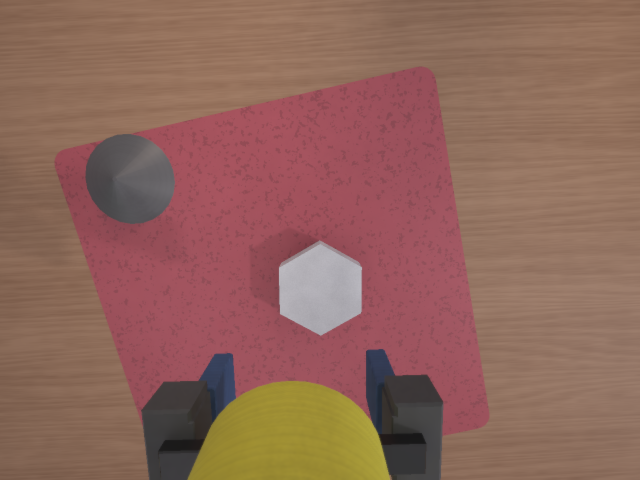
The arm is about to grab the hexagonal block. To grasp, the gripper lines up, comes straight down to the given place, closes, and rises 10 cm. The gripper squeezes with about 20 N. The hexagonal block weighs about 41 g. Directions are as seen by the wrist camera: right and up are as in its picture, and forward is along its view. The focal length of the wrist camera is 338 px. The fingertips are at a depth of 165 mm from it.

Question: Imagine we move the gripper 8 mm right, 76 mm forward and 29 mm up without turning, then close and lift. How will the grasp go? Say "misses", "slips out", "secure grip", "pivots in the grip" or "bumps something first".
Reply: secure grip

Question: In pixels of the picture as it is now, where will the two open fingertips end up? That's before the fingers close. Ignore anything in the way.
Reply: (273, 294) and (363, 292)

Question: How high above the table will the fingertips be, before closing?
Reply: 9 mm
